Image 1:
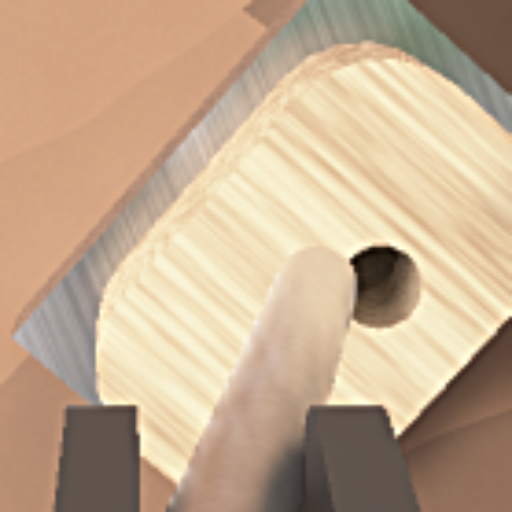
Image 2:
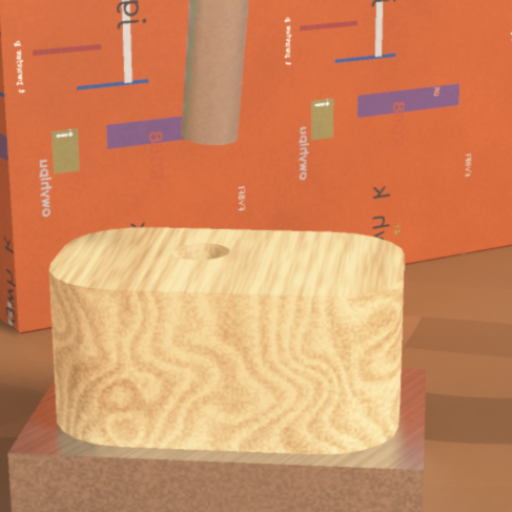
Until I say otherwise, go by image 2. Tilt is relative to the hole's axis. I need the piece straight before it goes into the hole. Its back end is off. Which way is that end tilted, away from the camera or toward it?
Toward the camera.
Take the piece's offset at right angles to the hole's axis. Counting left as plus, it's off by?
-1.6 mm
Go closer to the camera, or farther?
Farther.
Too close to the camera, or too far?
Too close.
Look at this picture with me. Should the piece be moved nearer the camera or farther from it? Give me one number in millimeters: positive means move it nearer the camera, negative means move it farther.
-8.9 mm
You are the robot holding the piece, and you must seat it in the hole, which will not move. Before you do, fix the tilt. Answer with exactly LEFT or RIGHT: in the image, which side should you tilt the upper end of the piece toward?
LEFT
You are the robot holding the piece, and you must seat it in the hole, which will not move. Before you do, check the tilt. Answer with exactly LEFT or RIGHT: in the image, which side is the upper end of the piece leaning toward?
RIGHT
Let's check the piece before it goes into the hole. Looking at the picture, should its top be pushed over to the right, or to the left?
Left
